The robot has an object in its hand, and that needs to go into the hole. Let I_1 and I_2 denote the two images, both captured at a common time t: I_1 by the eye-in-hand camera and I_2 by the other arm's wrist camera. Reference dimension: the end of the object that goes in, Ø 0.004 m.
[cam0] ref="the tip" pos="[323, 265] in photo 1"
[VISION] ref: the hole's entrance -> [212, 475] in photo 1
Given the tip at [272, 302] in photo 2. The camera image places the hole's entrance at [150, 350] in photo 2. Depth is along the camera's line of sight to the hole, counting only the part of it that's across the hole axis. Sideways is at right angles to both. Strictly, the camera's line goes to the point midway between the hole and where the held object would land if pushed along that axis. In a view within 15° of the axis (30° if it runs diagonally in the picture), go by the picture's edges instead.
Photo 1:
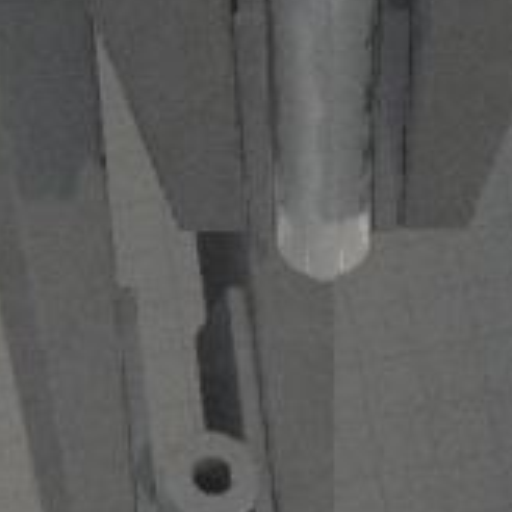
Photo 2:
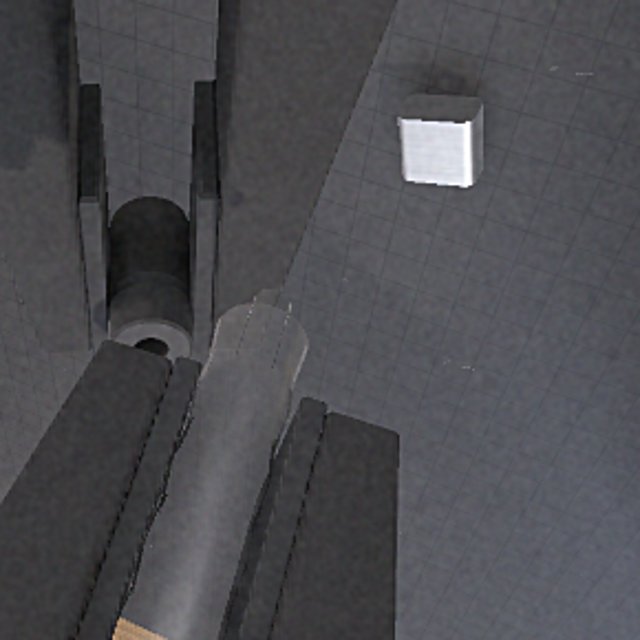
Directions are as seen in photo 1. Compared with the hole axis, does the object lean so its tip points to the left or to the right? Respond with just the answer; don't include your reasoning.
Right

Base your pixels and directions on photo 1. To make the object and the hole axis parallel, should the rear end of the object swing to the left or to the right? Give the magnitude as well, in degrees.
Right, 14.9°

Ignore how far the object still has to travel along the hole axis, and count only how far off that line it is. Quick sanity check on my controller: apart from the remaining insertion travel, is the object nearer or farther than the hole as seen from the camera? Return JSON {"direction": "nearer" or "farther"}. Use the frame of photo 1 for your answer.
{"direction": "farther"}

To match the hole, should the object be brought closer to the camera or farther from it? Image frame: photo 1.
Closer
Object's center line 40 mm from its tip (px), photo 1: [322, 15]
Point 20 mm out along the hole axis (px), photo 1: [257, 394]
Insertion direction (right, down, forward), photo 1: [-0.24, 0.39, 0.89]
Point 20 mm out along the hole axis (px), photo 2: [152, 481]
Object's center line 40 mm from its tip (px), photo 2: [174, 620]
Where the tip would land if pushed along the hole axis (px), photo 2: [265, 230]
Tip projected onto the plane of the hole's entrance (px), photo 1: [296, 313]

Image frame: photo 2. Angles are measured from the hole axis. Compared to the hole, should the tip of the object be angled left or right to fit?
Left.
